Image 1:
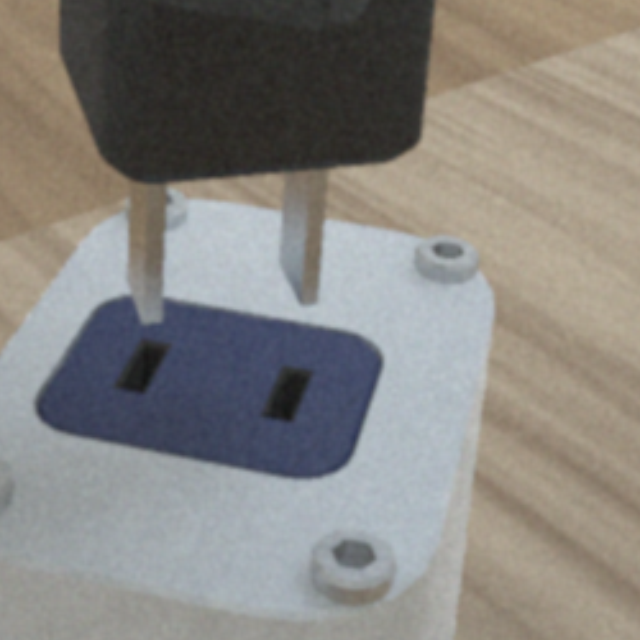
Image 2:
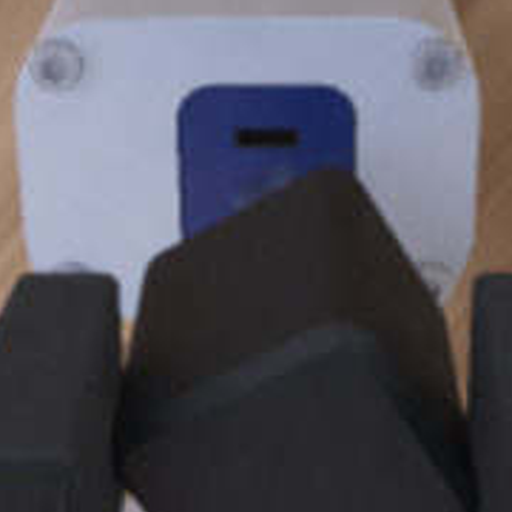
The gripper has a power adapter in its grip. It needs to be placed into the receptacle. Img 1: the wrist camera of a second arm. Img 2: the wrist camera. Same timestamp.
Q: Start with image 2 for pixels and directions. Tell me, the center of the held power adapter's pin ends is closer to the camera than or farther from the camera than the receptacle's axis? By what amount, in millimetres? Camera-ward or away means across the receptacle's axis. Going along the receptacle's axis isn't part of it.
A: 1.1 mm closer

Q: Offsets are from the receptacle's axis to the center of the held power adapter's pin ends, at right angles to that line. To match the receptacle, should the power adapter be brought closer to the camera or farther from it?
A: Farther

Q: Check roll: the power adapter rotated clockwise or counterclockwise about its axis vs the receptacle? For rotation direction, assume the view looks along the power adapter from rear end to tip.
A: counterclockwise

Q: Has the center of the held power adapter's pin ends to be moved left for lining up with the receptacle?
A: yes

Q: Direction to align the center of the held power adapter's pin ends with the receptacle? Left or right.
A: left

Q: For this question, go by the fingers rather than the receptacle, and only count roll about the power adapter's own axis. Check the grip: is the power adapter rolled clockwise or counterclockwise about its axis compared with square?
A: counterclockwise

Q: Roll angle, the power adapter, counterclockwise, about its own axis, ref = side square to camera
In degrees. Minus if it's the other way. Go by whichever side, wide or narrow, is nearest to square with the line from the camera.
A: 30

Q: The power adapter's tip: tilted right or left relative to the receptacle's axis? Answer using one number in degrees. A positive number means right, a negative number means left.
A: 0
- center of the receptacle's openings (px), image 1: [214, 379]
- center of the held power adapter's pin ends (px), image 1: [221, 296]
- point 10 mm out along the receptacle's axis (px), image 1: [220, 277]
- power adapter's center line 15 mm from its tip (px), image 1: [231, 128]
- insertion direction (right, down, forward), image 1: [-0.08, 0.93, 0.36]
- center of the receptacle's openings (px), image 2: [267, 187]
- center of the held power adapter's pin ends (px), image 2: [295, 218]
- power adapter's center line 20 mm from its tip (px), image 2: [295, 310]
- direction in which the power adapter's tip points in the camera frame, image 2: [0.00, -0.37, 0.93]
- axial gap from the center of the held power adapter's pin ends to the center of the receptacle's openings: 10.4 mm
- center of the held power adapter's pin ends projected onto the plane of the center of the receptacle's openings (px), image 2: [295, 178]
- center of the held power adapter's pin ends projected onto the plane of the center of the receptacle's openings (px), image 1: [215, 404]

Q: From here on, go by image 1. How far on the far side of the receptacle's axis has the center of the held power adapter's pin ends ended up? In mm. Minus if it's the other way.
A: -3.5
